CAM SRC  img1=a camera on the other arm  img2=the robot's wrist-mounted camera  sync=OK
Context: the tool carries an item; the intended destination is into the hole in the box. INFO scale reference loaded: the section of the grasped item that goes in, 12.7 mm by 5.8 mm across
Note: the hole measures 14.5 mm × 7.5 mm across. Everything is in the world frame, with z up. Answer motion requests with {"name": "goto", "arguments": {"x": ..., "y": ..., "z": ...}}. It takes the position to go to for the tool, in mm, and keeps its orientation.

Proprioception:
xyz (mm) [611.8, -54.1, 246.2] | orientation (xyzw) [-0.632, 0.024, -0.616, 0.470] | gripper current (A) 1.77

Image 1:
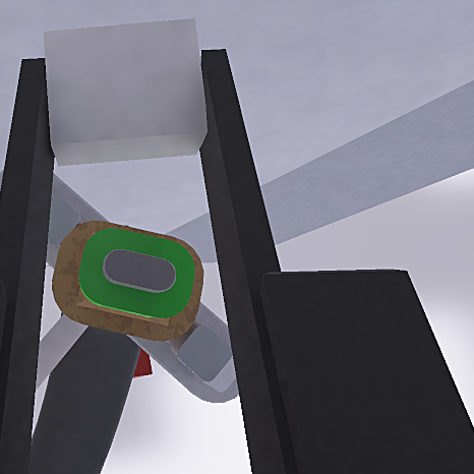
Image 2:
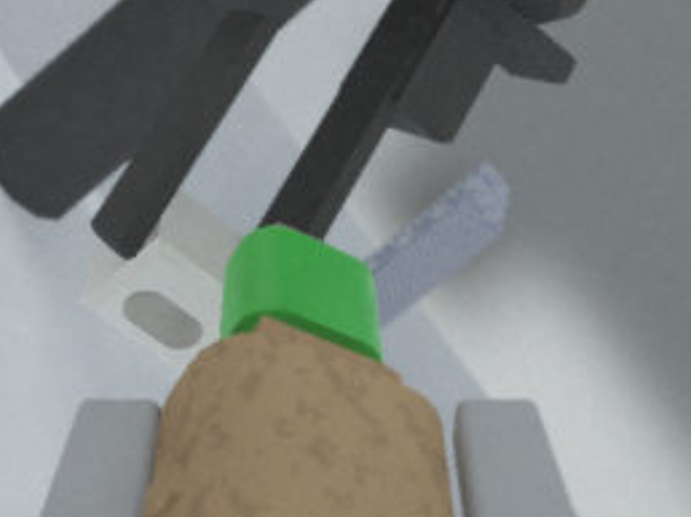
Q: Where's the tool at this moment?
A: [611.8, -54.1, 246.2]
